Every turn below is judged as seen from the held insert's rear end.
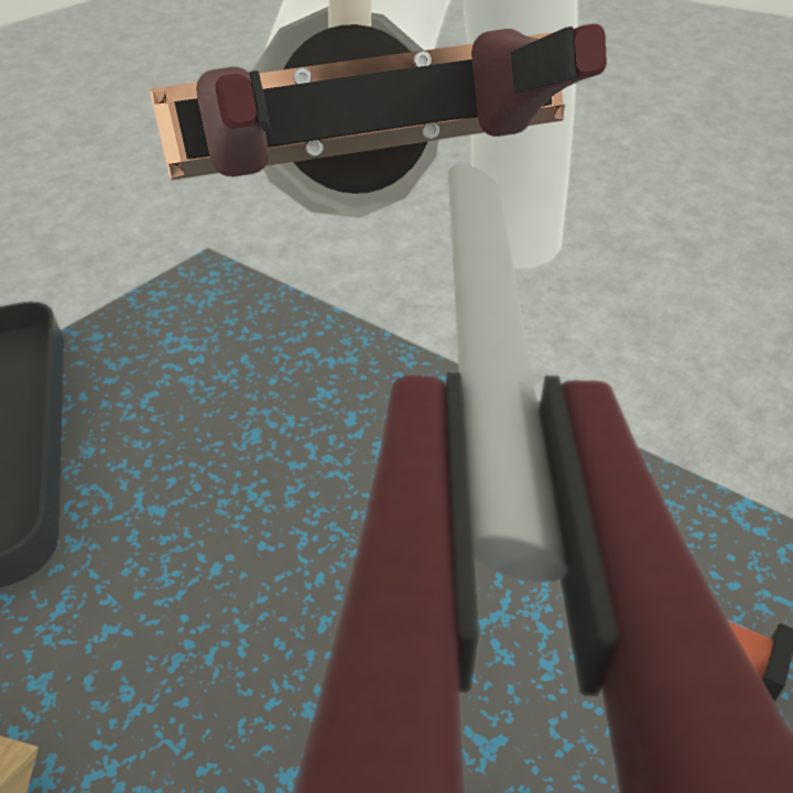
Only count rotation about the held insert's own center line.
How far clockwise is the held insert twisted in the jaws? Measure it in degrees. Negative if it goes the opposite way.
26
